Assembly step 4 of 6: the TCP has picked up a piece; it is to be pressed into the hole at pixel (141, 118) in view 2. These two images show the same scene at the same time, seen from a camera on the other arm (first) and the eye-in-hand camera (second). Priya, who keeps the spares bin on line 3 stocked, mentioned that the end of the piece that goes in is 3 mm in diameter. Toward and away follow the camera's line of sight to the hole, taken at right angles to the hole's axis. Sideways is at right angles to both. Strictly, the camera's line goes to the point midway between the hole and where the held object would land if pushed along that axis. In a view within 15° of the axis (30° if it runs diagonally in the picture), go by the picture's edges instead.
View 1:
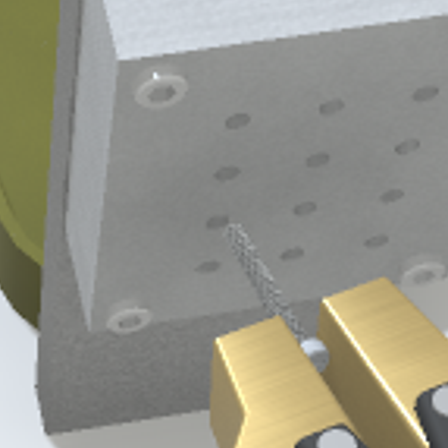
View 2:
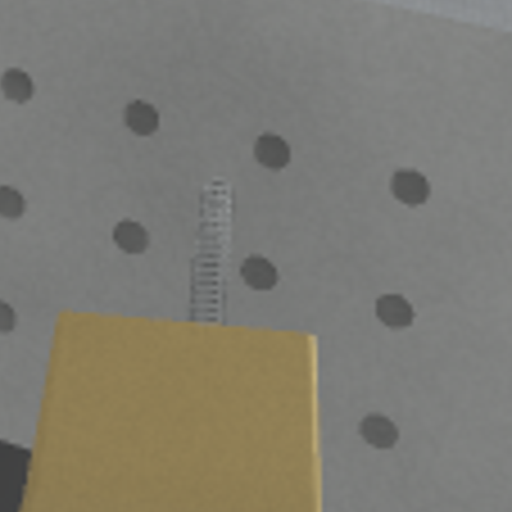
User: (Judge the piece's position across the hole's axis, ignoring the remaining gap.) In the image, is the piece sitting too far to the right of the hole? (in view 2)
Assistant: Yes
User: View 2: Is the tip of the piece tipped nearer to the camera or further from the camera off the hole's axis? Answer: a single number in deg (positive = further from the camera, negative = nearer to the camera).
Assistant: -7.2
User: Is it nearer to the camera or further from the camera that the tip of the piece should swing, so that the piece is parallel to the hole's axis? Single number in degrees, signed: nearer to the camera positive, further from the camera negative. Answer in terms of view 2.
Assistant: -7.2
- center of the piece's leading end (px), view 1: [233, 230]
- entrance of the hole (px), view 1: [217, 222]
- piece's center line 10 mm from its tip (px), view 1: [264, 284]
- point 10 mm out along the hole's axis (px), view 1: [233, 284]
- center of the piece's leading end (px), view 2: [218, 189]
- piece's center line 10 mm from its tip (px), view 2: [207, 298]
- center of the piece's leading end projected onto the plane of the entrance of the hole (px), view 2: [235, 139]
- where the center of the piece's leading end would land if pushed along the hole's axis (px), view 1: [221, 187]
